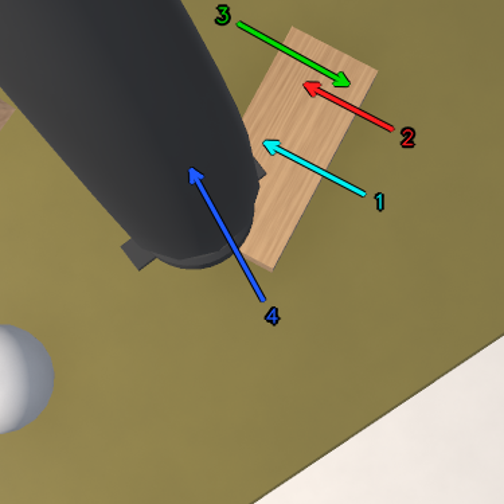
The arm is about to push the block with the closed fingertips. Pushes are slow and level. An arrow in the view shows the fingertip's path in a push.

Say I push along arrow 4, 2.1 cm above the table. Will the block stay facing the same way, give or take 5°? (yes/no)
no
